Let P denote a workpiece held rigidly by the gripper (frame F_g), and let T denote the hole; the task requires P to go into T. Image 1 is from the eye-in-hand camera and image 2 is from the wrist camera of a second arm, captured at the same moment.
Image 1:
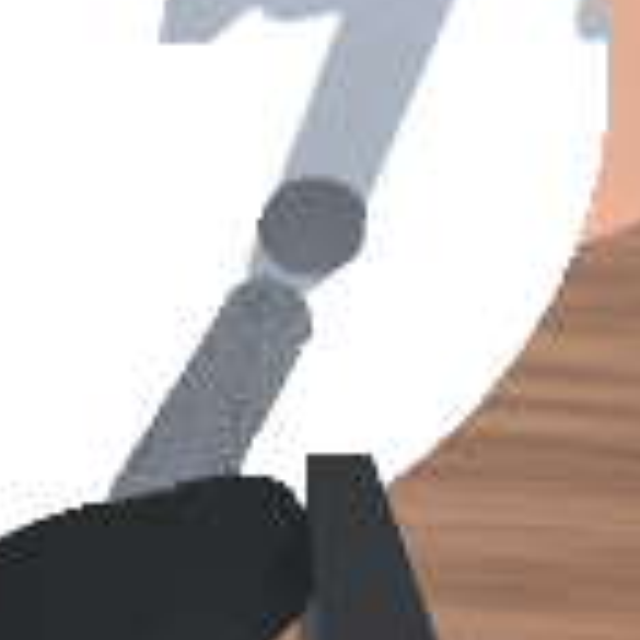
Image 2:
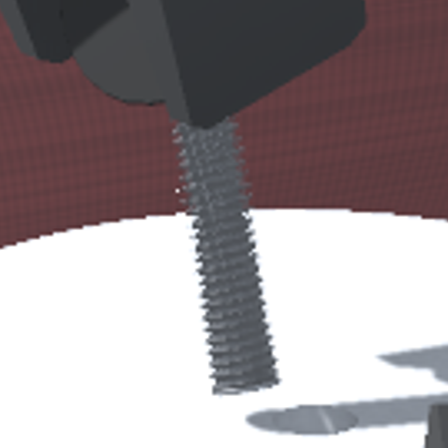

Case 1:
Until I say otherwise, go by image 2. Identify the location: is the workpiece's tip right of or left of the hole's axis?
left

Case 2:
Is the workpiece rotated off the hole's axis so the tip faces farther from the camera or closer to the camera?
closer

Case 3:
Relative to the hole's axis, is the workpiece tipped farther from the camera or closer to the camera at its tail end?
farther

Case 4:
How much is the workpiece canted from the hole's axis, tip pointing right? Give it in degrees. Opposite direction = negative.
9

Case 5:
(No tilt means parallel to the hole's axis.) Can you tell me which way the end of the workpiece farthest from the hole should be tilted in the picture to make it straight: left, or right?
Right
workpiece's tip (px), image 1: [269, 316]
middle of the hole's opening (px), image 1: [313, 226]
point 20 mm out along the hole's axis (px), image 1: [334, 387]
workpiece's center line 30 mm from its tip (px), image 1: [118, 579]
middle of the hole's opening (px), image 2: [315, 420]
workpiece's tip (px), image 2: [246, 389]
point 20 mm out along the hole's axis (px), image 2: [318, 186]
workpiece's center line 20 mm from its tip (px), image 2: [207, 146]
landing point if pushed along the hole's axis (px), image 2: [246, 421]
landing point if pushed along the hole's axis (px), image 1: [267, 295]
